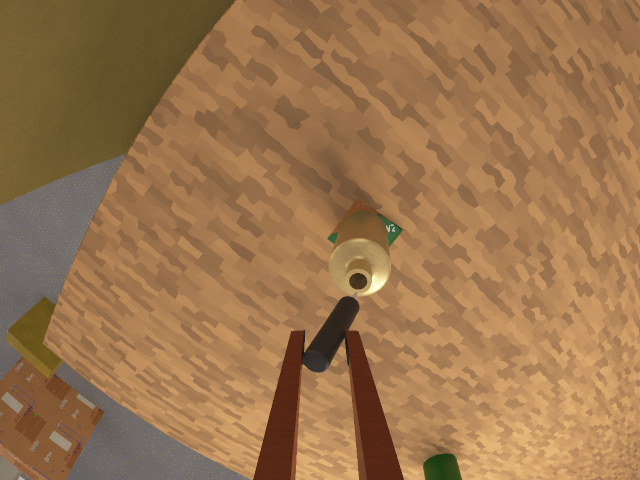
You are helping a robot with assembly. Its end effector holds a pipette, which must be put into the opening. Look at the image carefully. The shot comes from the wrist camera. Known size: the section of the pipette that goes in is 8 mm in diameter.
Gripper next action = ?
Tilt the pipette's tail end 11.5 deg to the right, pivoting on its tip. Then push it straight in.
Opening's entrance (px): x=358, y=281
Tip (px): x=356, y=292
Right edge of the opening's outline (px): x=367, y=282
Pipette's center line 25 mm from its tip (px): x=345, y=311
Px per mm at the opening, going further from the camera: 1.3
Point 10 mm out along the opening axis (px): x=357, y=287
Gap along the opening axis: 15.3 mm
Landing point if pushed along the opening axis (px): x=357, y=283
